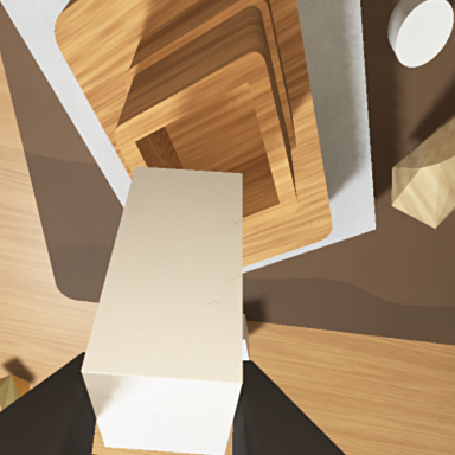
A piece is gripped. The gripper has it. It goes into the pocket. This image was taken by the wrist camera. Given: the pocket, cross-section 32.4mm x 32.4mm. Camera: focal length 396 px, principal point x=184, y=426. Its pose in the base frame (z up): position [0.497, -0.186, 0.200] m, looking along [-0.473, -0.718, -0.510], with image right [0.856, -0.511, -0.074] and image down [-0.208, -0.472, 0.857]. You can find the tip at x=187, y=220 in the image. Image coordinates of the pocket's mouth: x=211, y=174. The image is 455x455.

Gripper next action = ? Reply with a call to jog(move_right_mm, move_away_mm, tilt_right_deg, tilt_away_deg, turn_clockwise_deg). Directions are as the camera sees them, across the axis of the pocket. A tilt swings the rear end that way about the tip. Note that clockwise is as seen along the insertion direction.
jog(5.4, -2.6, 0, 0, -27)
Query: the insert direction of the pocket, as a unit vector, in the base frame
[0.00, 0.00, -1.00]
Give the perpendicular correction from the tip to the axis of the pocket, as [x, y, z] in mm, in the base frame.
[5.9, -0.9, 0.0]
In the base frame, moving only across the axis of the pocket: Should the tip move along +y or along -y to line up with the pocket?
-y
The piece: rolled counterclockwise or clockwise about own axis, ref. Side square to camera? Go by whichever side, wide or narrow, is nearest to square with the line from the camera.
Counterclockwise
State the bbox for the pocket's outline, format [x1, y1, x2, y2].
[134, 81, 280, 240]
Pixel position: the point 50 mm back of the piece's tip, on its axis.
x=169, y=364
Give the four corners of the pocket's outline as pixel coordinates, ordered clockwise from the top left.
x=134, y=141, x=247, y=81, x=280, y=203, x=184, y=240
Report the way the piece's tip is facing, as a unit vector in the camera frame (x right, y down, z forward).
[0.07, -0.86, 0.51]
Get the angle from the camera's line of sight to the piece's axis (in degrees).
32 degrees
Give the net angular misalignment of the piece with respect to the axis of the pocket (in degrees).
0 degrees
